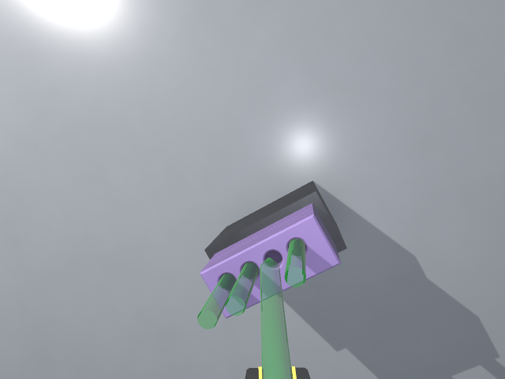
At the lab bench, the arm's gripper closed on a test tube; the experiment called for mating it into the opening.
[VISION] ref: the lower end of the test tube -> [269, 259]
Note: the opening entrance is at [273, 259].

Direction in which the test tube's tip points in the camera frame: [0.01, -0.33, 0.94]
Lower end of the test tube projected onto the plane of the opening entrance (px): [273, 245]
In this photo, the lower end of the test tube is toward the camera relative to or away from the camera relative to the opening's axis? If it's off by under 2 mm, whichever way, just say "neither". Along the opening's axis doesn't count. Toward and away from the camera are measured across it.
Toward
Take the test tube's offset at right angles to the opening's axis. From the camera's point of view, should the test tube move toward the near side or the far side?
Toward the far side.
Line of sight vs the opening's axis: 19 deg
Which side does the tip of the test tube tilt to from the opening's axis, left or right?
Left
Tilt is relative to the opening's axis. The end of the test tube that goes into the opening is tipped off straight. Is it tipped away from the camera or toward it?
toward
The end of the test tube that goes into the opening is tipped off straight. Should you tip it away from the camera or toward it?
away
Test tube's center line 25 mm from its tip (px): [270, 284]
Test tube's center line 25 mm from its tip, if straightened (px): [264, 274]
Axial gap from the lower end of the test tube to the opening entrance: 30.0 mm
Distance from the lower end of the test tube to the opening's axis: 9.8 mm
